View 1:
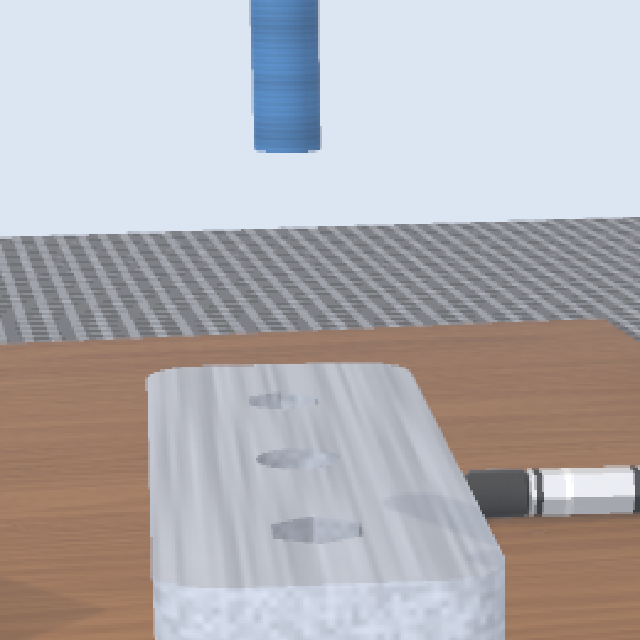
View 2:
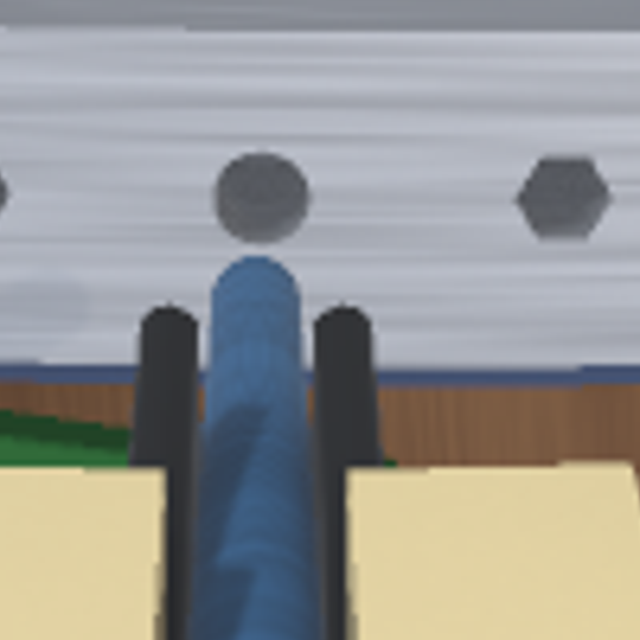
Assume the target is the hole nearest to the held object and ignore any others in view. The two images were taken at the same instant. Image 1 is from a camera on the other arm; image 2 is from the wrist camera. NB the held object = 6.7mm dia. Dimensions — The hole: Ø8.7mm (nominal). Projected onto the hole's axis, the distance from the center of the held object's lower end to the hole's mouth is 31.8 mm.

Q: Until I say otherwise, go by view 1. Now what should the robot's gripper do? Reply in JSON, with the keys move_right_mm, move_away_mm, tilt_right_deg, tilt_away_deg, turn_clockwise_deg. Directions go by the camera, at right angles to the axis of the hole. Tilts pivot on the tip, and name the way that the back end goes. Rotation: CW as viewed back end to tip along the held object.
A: {"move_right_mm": 0.4, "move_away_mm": 0.5, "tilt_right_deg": 0, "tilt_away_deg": 0, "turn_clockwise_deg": 0}
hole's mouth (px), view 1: (298, 458)
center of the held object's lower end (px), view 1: (287, 148)
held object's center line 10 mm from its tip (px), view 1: (285, 45)
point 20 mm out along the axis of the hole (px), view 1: (293, 266)
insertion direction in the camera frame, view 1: [-0.01, 0.95, 0.32]
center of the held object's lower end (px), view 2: (255, 298)
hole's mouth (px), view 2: (261, 198)
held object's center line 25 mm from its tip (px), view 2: (255, 411)
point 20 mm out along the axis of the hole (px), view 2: (261, 260)
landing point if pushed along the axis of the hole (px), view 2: (255, 194)
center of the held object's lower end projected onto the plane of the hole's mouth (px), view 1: (294, 460)
